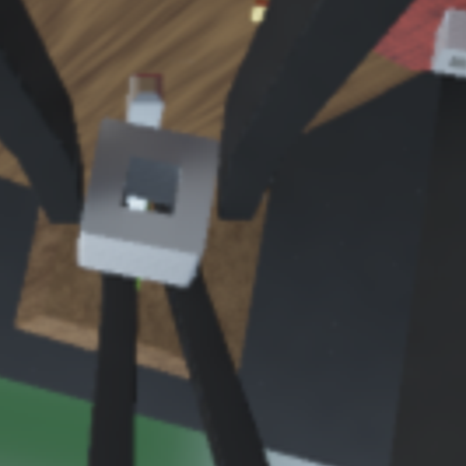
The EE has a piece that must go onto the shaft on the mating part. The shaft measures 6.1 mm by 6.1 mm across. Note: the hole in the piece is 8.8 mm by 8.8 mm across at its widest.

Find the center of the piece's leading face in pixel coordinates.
[143, 223]
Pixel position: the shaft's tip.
[147, 85]
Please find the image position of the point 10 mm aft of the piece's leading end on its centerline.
[147, 204]
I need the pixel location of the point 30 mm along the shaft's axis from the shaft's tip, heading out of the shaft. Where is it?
[158, 3]
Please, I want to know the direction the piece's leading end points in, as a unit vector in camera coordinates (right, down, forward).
[-0.08, 0.20, 0.98]
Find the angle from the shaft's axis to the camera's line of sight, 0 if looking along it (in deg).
26
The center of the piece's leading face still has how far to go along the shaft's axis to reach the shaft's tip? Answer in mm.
5.5 mm
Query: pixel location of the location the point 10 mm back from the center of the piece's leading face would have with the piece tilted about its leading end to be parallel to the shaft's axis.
[146, 204]
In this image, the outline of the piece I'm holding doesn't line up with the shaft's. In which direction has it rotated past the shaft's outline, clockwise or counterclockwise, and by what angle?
Clockwise, 11°.
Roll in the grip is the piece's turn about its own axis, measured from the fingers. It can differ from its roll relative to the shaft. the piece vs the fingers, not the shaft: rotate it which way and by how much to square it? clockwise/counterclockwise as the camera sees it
counterclockwise, 11°
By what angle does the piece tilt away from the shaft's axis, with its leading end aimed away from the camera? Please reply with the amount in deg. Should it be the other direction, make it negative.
0
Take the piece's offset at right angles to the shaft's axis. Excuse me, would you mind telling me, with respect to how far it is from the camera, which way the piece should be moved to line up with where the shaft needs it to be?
Farther from the camera
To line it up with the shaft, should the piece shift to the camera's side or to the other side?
the other side
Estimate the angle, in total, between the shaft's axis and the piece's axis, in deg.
1
